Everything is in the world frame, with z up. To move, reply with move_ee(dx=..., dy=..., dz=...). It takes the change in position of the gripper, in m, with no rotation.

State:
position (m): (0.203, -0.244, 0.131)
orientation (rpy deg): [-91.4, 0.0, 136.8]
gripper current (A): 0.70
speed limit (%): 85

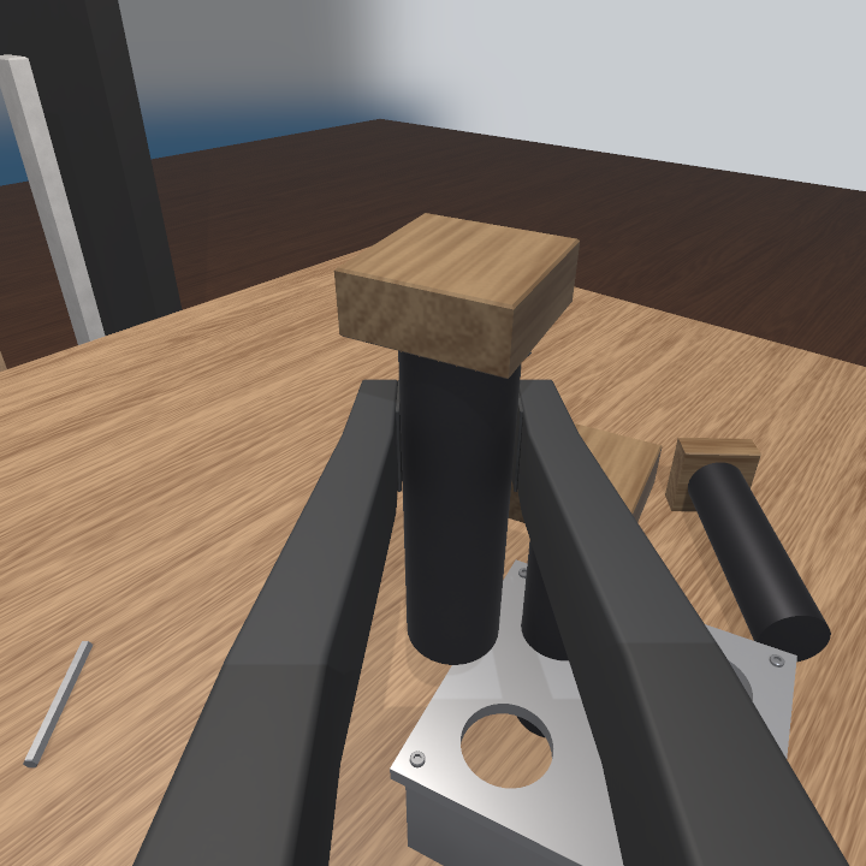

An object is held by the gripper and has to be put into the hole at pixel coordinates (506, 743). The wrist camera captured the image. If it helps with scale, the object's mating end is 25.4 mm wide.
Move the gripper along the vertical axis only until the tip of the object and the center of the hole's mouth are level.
move_ee(dx=0.000, dy=0.000, dz=-0.027)
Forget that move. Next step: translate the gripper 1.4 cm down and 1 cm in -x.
move_ee(dx=-0.010, dy=0.000, dz=-0.014)
